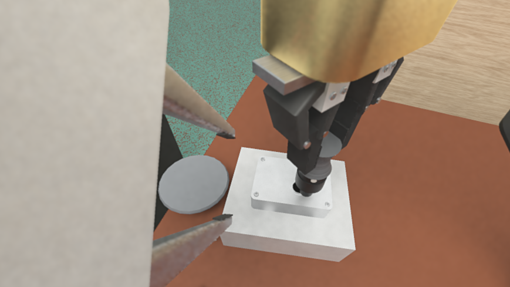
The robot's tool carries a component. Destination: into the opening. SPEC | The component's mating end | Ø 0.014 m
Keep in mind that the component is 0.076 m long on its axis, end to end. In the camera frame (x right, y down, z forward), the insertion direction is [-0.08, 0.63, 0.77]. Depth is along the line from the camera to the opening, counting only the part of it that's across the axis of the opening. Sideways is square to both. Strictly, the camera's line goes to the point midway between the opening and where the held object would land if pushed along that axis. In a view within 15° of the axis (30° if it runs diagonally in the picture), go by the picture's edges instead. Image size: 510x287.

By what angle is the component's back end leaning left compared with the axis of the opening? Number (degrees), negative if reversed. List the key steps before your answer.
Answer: Tip at (306, 191)
30 mm back along its center line: (311, 175)
If it were straight, that would be at (312, 175)
The difference has a component of 1.2 px left
At about 1.08 px/mm, that's 1.2 / 1.08 = 1.1 mm
Its back end leans asin(1.1 / 30) = 2° that way, so its tip points right
Answer: 2

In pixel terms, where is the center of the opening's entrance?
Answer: (299, 187)

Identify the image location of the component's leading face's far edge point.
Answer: (307, 186)

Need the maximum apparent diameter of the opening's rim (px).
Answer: 14 px

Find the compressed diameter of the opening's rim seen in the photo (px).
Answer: 11 px

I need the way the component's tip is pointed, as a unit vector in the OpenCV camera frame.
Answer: [-0.05, 0.65, 0.76]

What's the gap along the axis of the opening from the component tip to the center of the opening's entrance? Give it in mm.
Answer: 3.1 mm

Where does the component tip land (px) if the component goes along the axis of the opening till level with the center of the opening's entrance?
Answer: (305, 192)
